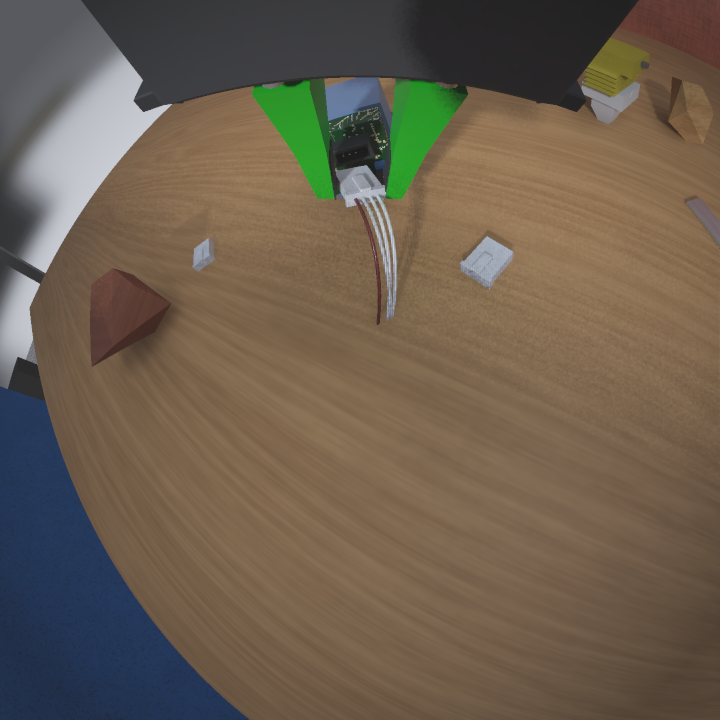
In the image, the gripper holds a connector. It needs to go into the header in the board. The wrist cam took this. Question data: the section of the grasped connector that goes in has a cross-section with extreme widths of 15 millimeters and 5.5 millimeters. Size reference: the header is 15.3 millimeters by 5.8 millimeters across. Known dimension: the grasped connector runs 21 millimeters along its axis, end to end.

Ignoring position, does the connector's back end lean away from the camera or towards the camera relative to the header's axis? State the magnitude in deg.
Towards, 7.5°
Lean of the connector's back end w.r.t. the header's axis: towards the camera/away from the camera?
Towards
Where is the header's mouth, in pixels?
x=352, y=155
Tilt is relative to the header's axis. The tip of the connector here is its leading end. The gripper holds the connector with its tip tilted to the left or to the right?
The tip is tilted to the left.
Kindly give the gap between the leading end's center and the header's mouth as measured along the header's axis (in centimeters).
1.1 cm
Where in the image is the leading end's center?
x=350, y=173
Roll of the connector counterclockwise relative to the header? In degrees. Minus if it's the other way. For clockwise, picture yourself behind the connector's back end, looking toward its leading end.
-19.0
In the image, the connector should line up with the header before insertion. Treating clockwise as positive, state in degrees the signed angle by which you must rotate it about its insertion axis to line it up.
-19.0°
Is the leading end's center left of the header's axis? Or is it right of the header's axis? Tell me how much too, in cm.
Left, 0.1 cm
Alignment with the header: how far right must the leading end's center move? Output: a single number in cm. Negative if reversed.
0.1
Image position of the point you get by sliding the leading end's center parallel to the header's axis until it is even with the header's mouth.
x=350, y=159
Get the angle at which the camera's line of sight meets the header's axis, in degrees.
34.7°
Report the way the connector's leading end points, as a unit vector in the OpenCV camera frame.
[-0.33, -0.85, 0.41]
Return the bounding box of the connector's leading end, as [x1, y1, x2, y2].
[333, 164, 366, 181]
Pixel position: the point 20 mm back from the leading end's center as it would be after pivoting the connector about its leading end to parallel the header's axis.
x=349, y=202
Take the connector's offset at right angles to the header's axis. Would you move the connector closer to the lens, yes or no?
Yes
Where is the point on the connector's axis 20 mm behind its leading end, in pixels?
x=366, y=196
